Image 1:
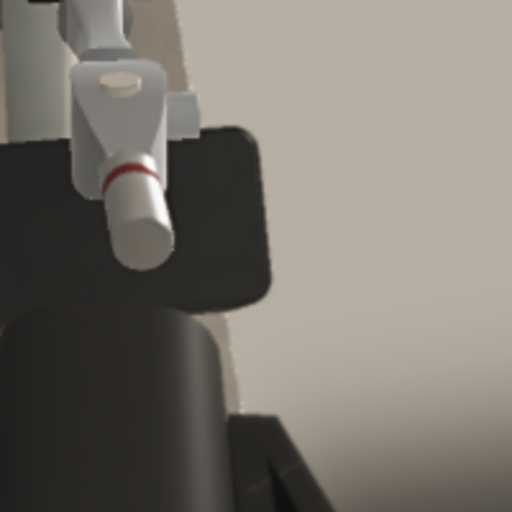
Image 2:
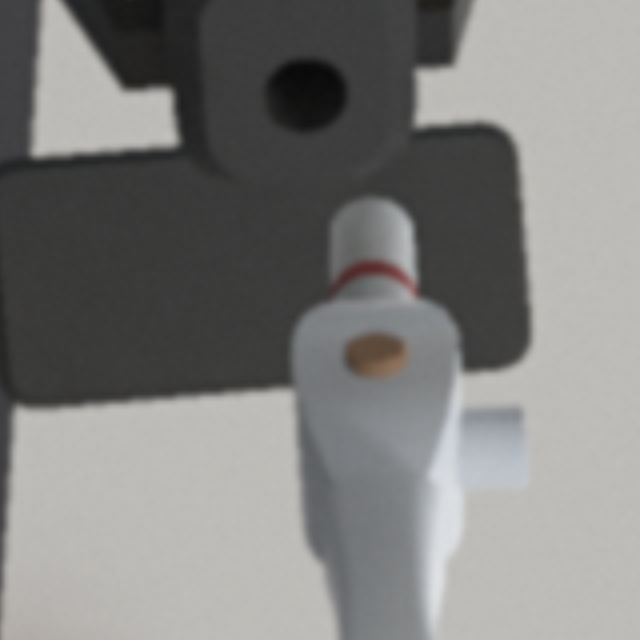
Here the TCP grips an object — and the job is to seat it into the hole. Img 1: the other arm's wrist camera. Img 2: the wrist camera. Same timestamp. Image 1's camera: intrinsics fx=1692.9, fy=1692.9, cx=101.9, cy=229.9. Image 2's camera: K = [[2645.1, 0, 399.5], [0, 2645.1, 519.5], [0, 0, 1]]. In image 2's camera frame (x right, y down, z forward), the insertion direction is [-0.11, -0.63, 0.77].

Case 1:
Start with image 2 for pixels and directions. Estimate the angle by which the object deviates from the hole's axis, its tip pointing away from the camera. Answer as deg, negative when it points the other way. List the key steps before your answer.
If it were straight, the object would be seen about 33° from end-on
It's seen about 27° from end-on
Its rear end leans 33 - 27 = 6° closer to the camera, so its tip points farther from the camera
So: 6
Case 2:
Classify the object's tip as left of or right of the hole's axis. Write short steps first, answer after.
Tip at (370, 234), hole at (305, 95)
Gap along the axis ≈ 15.9 mm
Pushed straight in, it lands at (343, 89)
Its miss has a component of 38.8 px right
Scale that way ≈ 16.72 px/mm
Offset = 38.8 / 16.72 = 2.3 mm
So: Right
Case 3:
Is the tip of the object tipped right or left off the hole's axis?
Right
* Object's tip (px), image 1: (143, 244)
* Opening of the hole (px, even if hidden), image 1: (113, 377)
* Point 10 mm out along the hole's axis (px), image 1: (112, 288)
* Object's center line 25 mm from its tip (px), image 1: (114, 109)
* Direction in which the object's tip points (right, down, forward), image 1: [0.08, 0.46, -0.88]
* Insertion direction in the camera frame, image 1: [0.00, 0.56, -0.83]
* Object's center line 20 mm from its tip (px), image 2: (378, 419)
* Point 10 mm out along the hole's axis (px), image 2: (320, 184)
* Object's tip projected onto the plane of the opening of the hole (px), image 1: (148, 379)
